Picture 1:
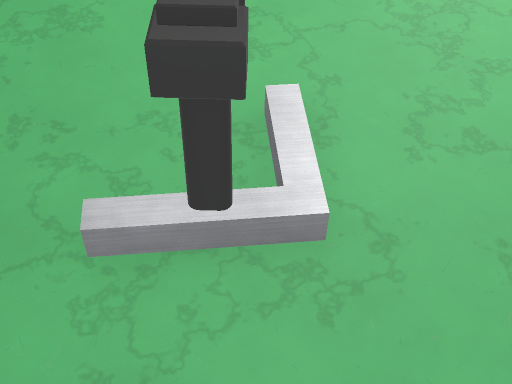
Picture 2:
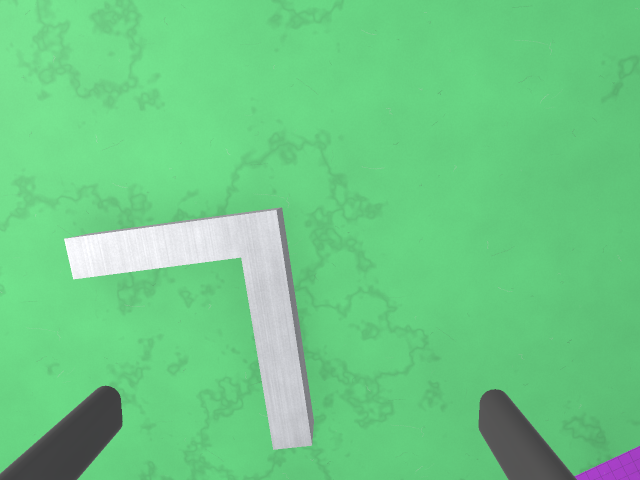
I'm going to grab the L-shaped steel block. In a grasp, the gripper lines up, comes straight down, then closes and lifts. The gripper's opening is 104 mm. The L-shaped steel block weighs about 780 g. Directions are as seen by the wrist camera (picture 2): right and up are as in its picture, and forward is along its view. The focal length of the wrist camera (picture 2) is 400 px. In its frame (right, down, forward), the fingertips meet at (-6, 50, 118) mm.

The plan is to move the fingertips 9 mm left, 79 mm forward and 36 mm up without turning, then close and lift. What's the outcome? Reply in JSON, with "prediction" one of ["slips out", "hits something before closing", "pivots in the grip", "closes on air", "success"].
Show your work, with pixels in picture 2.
Open fingertips: (183, 268) and (394, 268)
Their height above the table: 24 mm
Way in: clear.
Between the pads: nothing. They close 2 mm short of it.
Answer: {"prediction": "closes on air"}

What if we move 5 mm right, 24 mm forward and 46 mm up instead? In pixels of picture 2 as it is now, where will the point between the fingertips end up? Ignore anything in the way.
(315, 250)

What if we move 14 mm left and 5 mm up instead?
(252, 391)
